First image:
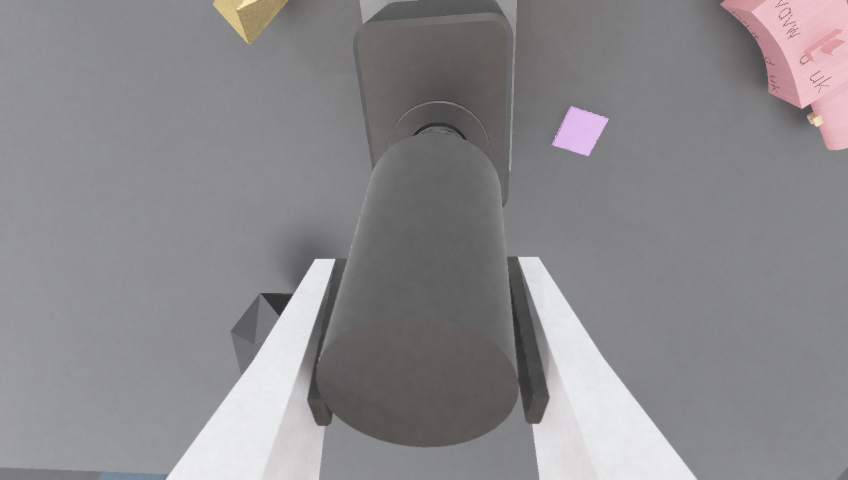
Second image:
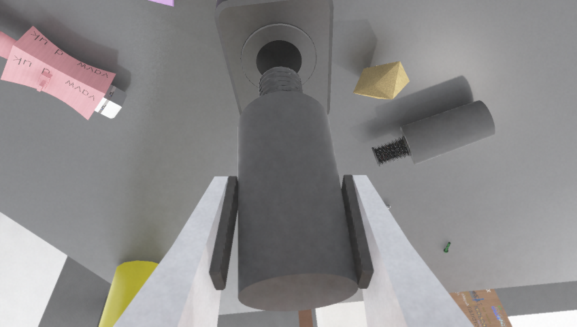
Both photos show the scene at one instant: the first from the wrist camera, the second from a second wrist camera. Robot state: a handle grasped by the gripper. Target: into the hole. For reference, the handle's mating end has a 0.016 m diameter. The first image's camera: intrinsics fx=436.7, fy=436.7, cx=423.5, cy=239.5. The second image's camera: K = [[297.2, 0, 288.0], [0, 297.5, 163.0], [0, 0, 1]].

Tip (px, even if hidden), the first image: (438, 154)
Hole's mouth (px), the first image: (438, 151)
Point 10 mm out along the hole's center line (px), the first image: (437, 166)
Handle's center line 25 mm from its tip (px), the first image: (434, 199)
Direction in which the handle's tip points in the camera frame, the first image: [0.06, -0.56, 0.83]
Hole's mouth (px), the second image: (279, 62)
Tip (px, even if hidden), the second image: (280, 84)
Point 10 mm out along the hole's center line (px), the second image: (280, 77)
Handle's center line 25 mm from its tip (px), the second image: (284, 132)
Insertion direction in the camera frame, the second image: [-0.07, -0.76, 0.64]
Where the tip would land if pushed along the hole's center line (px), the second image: (278, 70)
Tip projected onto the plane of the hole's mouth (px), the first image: (439, 140)
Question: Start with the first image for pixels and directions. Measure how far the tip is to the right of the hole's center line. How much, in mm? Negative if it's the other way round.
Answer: 0.0
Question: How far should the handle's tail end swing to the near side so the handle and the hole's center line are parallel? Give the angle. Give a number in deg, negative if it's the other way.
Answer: 0
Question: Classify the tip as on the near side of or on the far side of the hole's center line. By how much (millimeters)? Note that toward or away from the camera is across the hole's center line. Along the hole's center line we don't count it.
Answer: 3.4 mm to the near side
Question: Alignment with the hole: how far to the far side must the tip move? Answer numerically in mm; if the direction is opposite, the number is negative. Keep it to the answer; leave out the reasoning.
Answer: 3.4
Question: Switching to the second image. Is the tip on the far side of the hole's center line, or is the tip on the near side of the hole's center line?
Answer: Far side
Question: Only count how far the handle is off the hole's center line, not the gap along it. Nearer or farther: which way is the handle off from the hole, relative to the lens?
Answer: Farther
